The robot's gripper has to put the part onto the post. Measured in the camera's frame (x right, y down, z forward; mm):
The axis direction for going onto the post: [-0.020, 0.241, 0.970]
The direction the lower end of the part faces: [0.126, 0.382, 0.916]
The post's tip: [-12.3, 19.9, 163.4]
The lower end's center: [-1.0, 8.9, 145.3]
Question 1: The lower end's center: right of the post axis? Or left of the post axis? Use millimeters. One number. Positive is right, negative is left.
10.9

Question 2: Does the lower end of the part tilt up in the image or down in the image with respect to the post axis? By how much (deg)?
9° down

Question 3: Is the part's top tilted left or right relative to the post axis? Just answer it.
Left

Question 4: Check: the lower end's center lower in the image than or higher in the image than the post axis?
Higher
